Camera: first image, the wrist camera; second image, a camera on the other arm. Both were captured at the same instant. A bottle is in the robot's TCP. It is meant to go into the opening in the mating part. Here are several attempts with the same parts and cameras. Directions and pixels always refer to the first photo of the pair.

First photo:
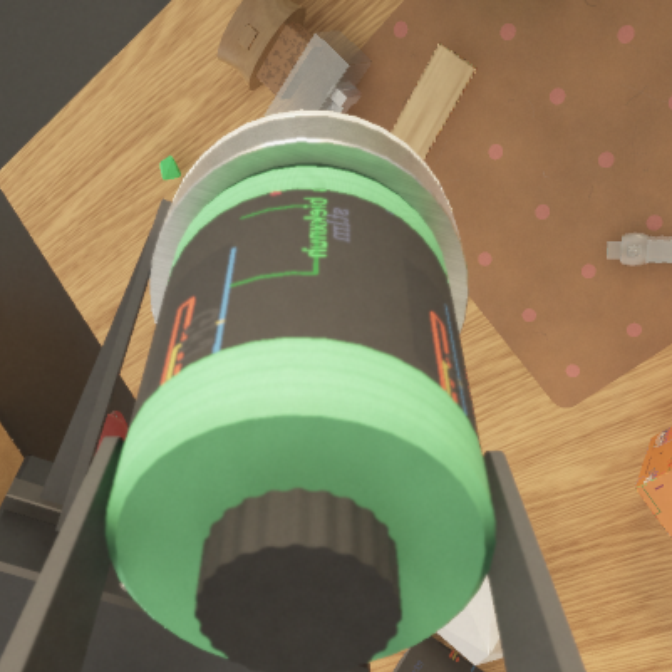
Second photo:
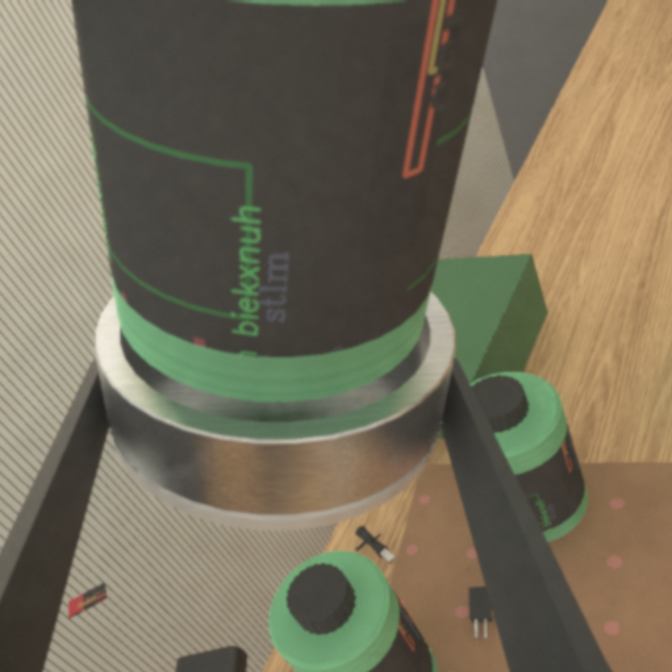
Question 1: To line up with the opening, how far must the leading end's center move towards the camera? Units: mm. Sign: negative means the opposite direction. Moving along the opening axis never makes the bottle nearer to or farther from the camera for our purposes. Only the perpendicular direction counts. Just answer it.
-2.6
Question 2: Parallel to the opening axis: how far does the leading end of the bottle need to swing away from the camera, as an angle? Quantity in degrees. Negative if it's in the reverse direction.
5
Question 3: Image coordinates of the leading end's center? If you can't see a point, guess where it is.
[308, 298]
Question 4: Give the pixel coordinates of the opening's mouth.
[308, 302]
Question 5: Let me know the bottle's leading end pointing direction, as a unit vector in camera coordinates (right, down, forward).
[0.02, -0.67, 0.74]

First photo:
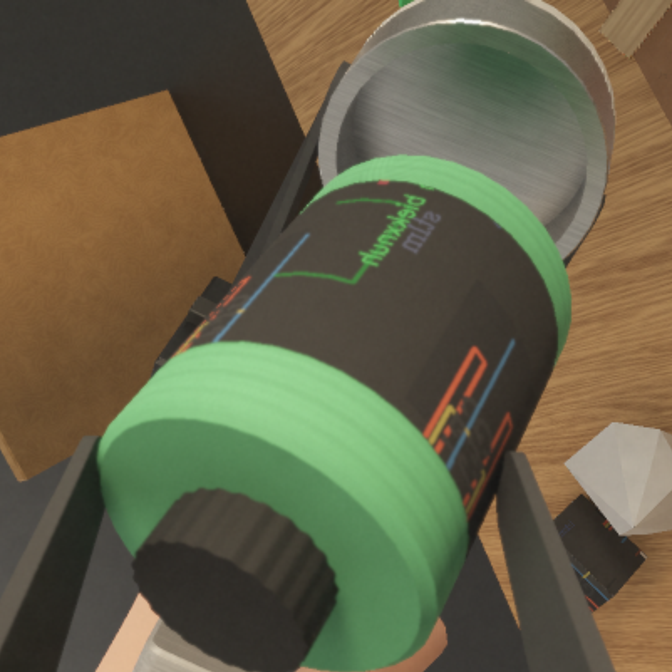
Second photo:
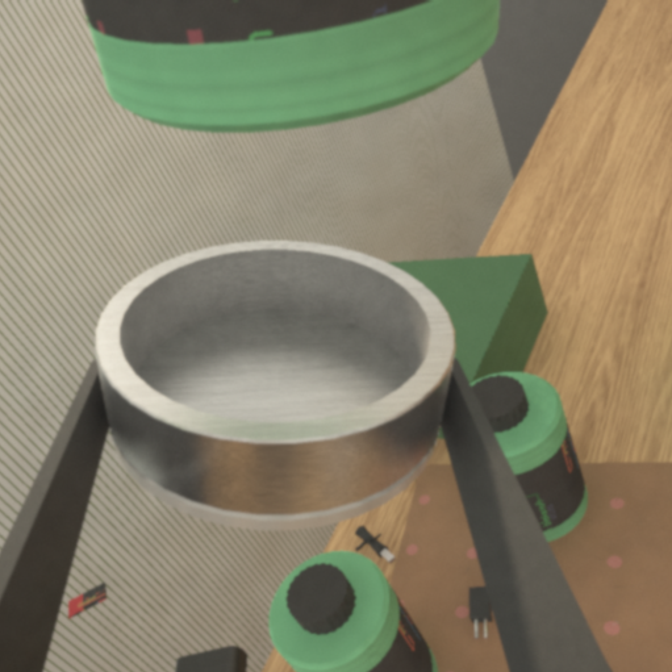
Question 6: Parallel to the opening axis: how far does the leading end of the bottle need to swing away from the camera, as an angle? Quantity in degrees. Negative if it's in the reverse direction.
2
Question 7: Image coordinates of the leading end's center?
[429, 289]
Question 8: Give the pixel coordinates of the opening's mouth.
[456, 173]
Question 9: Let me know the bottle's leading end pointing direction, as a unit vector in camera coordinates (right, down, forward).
[0.44, -0.67, 0.60]
